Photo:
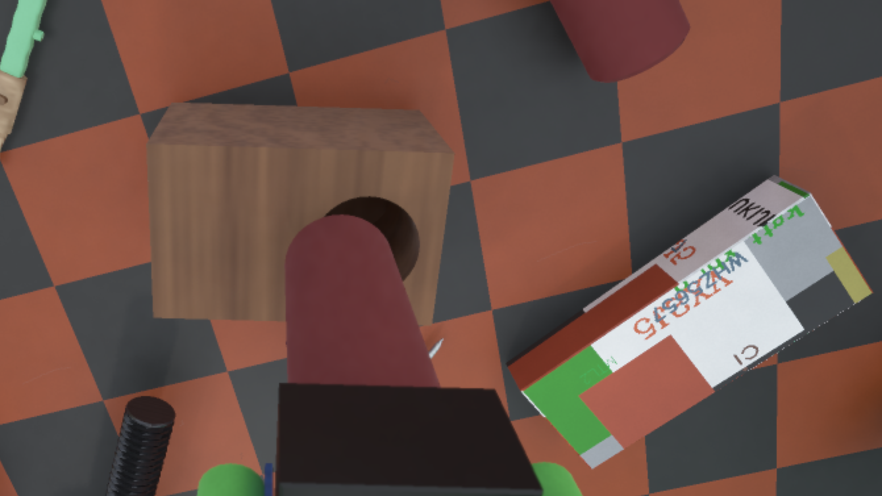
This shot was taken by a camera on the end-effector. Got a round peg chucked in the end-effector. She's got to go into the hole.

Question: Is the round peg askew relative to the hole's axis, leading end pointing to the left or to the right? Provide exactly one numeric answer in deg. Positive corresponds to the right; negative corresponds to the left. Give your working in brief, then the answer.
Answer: Leading end at (338, 263)
50 mm back along its center line: (353, 346)
If it were straight, that would be at (353, 346)
The difference has a component of 0.1 px to the left
At about 4.35 px/mm, that's 0.1 / 4.35 = 0.0 mm
Its back end leans asin(0.0 / 50) = 0° that way
Answer: 0
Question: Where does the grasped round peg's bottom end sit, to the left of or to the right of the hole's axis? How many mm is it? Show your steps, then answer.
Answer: Leading end at (338, 263), hole at (365, 248)
Gap along the axis ≈ 7.7 mm
Pushed straight in, it lands at (336, 253)
Its miss has a component of 29.6 px to the left
Scale that way ≈ 3.39 px/mm
Offset = 29.6 / 3.39 = 8.7 mm
Answer: 8.7 mm left
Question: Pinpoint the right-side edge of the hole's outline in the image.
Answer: (418, 235)
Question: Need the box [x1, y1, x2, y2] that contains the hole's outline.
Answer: [311, 196, 419, 297]
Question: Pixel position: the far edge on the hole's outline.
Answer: (376, 295)
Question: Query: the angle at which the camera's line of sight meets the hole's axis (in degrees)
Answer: 22
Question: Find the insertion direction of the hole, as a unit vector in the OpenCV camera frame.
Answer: [0.00, -0.43, 0.90]
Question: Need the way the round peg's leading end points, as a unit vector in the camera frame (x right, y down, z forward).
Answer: [0.01, -0.43, 0.90]
